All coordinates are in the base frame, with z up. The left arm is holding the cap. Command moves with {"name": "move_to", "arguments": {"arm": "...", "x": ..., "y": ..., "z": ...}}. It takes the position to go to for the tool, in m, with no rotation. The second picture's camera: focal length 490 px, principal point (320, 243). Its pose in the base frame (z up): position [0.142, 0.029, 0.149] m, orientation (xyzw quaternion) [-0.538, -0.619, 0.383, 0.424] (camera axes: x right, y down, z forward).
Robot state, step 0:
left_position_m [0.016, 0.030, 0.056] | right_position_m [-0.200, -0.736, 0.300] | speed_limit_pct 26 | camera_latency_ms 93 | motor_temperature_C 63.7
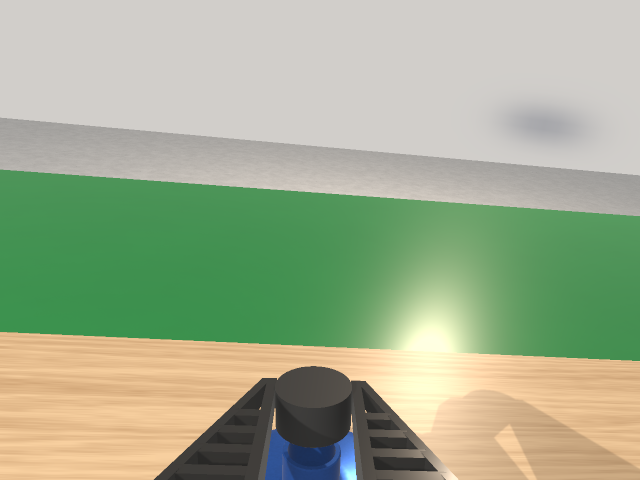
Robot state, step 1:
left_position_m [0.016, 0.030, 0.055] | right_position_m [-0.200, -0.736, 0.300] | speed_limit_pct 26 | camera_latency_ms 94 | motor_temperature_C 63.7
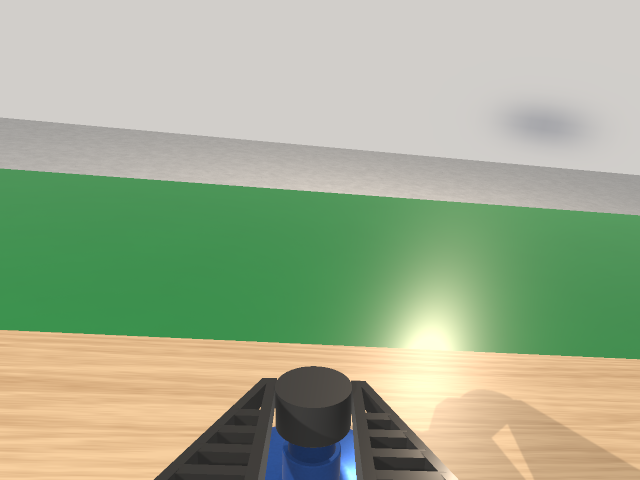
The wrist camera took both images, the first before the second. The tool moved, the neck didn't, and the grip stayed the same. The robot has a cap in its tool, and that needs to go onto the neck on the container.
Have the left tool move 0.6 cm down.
{"name": "move_to", "arguments": {"arm": "left", "x": 0.016, "y": 0.030, "z": 0.049}}
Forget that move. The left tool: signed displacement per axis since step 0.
[0.000, 0.000, -0.001]
